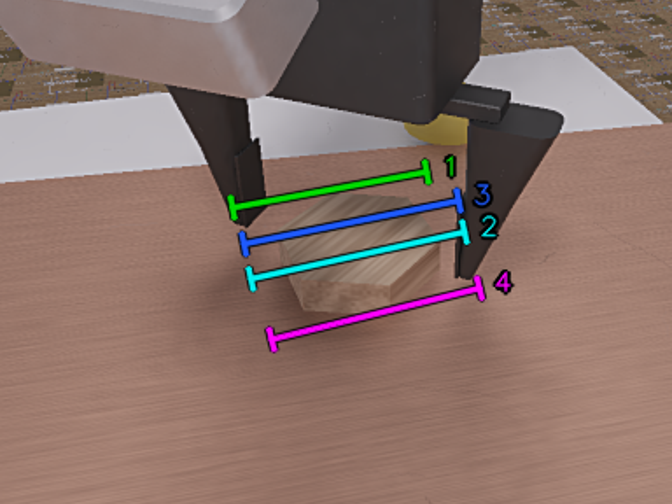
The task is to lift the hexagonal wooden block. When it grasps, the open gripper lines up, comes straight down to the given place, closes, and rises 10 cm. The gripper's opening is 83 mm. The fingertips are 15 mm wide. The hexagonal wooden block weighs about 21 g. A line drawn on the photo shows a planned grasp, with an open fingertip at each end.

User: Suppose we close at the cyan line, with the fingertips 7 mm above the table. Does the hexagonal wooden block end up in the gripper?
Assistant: Yes
